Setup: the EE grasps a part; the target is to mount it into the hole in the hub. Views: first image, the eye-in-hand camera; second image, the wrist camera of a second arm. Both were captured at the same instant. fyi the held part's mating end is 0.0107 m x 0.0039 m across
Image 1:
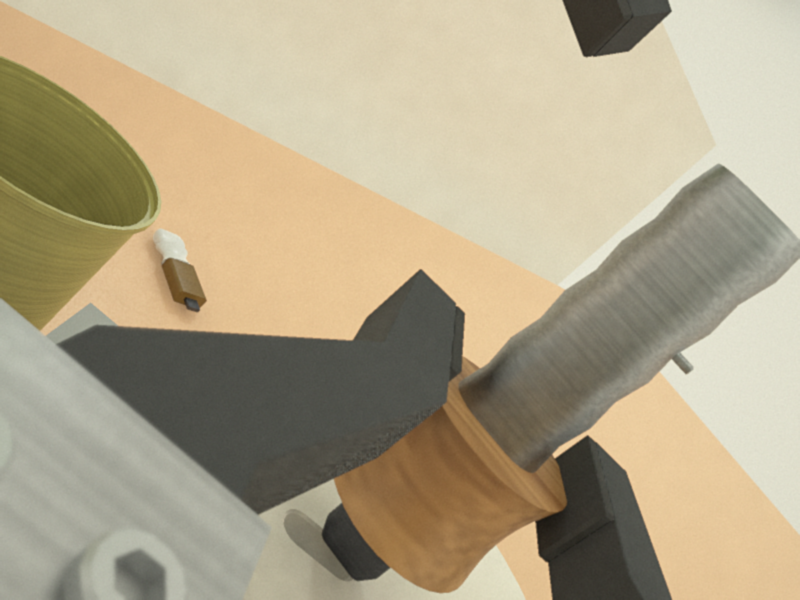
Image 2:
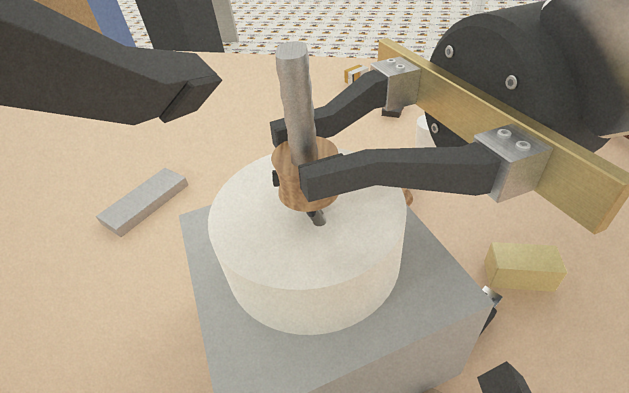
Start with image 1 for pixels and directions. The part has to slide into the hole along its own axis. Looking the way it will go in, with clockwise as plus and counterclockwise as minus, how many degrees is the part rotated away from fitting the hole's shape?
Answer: +23°
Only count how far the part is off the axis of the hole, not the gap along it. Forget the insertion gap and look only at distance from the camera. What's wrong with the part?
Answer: Too far from the camera.
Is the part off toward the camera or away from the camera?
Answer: away from the camera
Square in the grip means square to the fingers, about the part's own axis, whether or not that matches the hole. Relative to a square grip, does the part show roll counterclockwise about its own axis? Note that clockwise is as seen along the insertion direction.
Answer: No
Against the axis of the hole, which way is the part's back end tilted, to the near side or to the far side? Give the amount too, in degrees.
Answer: 0°
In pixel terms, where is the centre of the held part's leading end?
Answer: [342, 554]
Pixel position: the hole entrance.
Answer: [320, 544]
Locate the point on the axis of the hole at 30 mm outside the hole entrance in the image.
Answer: [483, 406]
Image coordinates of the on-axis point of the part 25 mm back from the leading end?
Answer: [475, 443]
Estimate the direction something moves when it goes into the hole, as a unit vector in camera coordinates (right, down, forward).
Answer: [-0.69, 0.66, 0.30]
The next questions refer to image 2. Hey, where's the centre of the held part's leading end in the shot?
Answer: [311, 210]
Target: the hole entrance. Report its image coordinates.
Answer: [316, 215]
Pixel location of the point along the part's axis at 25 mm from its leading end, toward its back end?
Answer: [305, 163]
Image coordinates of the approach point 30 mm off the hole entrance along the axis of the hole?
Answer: [309, 157]
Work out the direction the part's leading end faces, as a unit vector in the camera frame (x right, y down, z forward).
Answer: [0.08, 0.72, 0.69]
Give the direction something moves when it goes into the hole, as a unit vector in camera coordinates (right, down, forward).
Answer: [0.08, 0.72, 0.69]
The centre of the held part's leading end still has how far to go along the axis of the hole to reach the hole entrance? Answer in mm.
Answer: 0.4 mm
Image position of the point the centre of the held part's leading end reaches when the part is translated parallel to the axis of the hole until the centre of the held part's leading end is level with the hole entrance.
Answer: [311, 210]
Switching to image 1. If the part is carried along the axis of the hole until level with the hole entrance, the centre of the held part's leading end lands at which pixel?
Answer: [340, 556]
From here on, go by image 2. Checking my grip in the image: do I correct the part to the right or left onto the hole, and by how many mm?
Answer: Right, 1.8 mm
